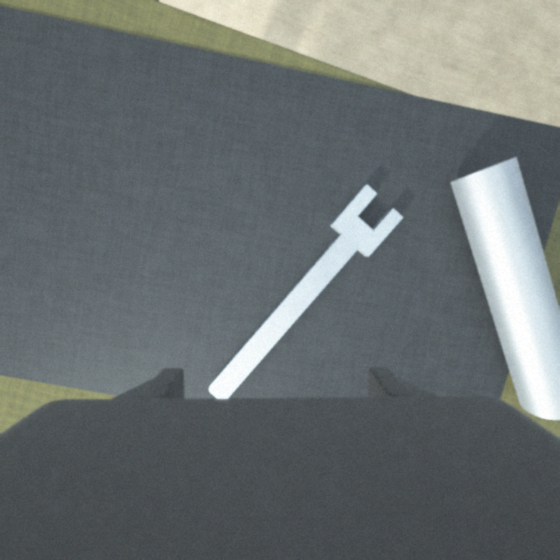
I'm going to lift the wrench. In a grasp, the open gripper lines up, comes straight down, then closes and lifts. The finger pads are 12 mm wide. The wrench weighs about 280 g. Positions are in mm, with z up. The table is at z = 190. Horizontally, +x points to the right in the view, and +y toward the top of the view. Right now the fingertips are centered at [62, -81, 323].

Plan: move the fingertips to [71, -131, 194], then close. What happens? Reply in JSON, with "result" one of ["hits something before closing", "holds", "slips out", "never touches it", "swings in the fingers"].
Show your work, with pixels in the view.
Open fingertips: [246, 370] and [327, 370]
Their height above the table: 4 mm
Way in: a finger hits the wrench at [237, 381].
Answer: {"result": "hits something before closing"}

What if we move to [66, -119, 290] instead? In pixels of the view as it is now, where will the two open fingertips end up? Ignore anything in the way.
[216, 430] and [351, 429]

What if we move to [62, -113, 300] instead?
[203, 431] and [348, 430]

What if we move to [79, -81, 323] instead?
[233, 388] and [415, 386]

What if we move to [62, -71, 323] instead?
[183, 360] and [368, 360]
